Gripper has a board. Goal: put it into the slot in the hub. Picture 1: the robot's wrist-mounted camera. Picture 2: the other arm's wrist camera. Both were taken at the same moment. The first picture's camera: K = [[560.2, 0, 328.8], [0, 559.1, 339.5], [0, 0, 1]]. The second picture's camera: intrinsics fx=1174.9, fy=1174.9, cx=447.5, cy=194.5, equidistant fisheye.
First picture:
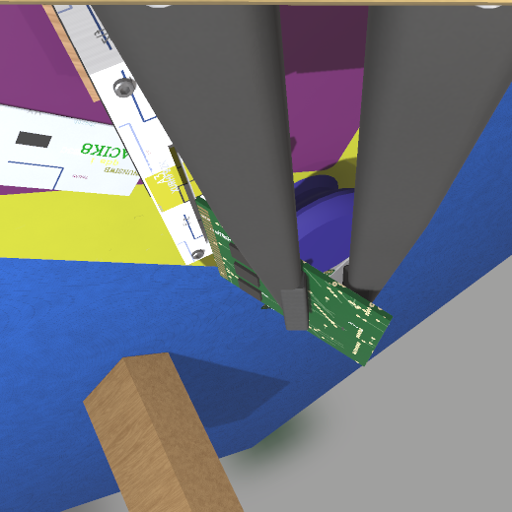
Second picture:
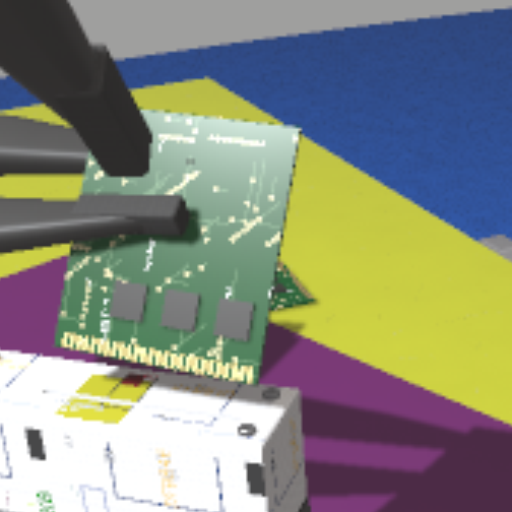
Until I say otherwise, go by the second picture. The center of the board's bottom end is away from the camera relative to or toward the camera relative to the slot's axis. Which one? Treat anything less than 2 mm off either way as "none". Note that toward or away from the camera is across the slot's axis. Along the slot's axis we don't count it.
Toward
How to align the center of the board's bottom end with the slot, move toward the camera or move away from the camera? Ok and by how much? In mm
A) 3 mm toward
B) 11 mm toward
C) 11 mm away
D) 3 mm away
D
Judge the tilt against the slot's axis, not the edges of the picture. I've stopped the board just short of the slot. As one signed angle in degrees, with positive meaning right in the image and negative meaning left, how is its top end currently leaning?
16.4°
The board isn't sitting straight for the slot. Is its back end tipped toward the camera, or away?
Away
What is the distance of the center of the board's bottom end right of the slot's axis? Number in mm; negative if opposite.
5
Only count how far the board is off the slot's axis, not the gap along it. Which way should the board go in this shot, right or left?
It should go left.
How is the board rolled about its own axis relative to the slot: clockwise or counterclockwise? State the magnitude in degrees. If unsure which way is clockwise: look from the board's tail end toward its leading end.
0.0 degrees
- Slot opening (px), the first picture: (193, 200)
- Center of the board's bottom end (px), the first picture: (210, 241)
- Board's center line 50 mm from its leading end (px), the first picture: (342, 324)
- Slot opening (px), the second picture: (138, 404)
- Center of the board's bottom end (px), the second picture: (152, 365)
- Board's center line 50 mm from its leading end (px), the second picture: (187, 164)
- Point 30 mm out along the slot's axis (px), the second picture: (124, 296)
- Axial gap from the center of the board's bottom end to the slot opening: 12 mm
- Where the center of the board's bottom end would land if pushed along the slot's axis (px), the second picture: (157, 409)
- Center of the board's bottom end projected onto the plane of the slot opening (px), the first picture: (194, 211)
